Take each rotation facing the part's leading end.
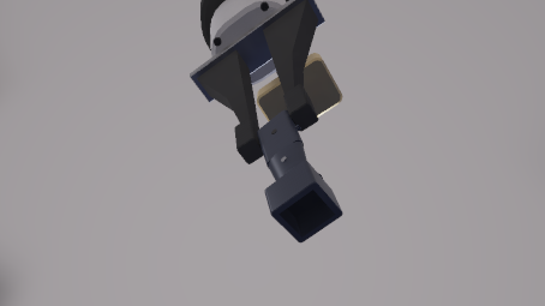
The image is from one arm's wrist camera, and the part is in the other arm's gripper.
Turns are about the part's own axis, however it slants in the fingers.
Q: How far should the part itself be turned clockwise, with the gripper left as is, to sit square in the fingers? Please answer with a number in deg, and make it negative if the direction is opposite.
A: 5
